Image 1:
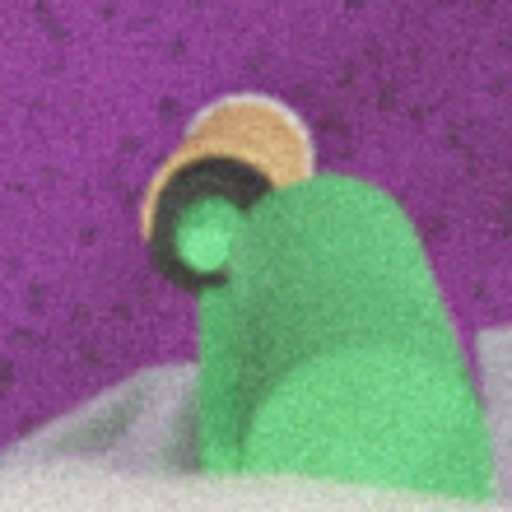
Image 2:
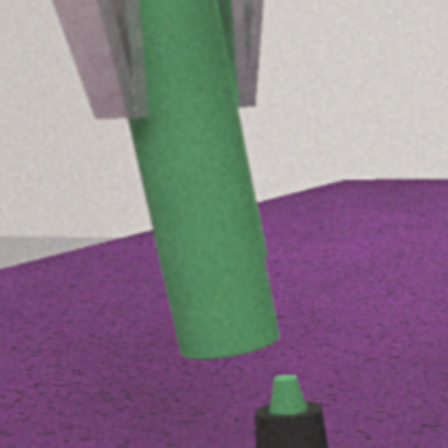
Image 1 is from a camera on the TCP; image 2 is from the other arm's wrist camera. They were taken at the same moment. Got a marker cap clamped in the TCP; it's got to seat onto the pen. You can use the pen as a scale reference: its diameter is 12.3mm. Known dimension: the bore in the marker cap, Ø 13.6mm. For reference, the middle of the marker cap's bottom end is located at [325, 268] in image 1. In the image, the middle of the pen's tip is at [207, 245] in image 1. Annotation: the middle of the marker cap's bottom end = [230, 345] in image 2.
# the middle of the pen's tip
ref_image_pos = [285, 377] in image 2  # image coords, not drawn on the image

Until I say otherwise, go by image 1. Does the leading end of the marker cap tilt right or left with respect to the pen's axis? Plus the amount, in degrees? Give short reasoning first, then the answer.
Leading end at [325, 268]
50 mm back along its center line: [363, 443]
If it were straight, that would be at [301, 401]
The difference has a component of 61.8 px right
At about 15.95 px/mm, that's 61.8 / 15.95 = 3.9 mm
Its rear end leans asin(3.9 / 50) = 4° that way, so its leading end points left
=> 4 deg left

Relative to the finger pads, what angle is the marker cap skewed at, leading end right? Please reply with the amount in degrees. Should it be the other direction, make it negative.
-4

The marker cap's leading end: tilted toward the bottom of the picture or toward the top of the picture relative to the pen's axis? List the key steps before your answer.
Leading end at [325, 268]
50 mm back along its center line: [363, 443]
If it were straight, that would be at [301, 401]
The difference has a component of 42.3 px toward the bottom of the picture
At about 15.72 px/mm, that's 42.3 / 15.72 = 2.7 mm
Its rear end leans asin(2.7 / 50) = 3° that way, so its leading end points toward the top of the picture
=> up

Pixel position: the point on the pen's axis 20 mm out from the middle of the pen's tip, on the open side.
[187, 287]

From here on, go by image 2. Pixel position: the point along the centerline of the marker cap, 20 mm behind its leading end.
[203, 218]

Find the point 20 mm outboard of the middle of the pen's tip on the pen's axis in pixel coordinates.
[273, 256]

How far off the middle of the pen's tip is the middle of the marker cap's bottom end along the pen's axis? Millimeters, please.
7.5 mm

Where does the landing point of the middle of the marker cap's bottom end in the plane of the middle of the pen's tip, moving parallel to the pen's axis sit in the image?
[236, 392]

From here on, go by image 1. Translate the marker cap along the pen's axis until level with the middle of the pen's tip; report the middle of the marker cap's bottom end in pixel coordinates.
[328, 253]
